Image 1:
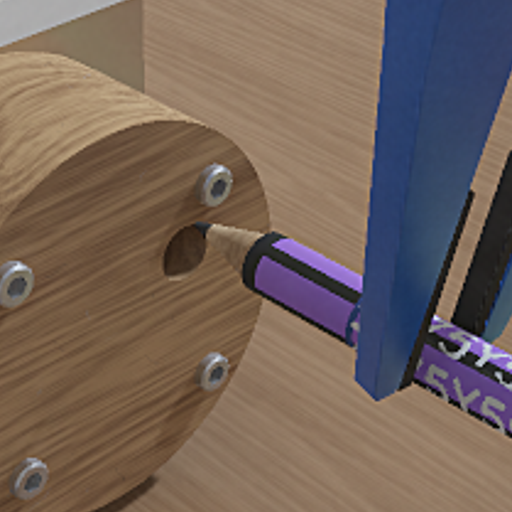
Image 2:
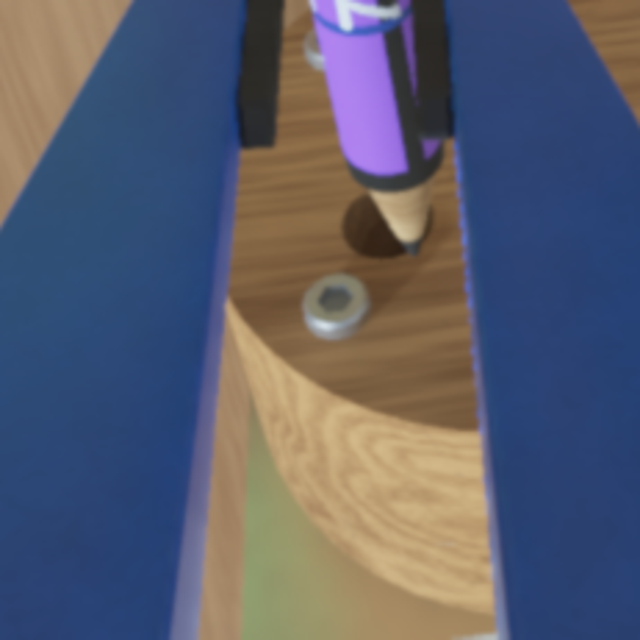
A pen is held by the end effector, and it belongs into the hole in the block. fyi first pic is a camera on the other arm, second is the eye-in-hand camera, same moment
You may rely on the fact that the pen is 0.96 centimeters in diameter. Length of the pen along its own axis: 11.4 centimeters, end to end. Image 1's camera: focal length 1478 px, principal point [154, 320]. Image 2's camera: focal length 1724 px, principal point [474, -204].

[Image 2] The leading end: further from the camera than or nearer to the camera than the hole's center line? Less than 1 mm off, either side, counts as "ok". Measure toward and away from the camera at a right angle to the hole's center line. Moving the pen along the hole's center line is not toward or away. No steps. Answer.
Nearer

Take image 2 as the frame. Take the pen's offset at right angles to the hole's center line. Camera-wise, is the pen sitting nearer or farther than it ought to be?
nearer

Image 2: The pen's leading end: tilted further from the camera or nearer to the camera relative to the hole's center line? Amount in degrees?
Further, 0.8°
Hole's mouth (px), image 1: [185, 252]
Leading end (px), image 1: [196, 224]
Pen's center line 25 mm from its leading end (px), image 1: [312, 287]
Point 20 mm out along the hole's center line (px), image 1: [272, 303]
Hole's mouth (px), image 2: [387, 221]
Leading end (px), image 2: [414, 252]
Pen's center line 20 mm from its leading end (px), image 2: [388, 118]
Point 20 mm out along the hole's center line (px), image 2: [360, 91]
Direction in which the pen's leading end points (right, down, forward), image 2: [0.10, 0.79, 0.60]
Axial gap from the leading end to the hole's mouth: 6.0 mm
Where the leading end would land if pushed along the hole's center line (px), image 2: [422, 290]
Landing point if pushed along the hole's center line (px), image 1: [170, 209]

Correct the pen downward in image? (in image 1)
Yes

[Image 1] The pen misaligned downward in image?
No
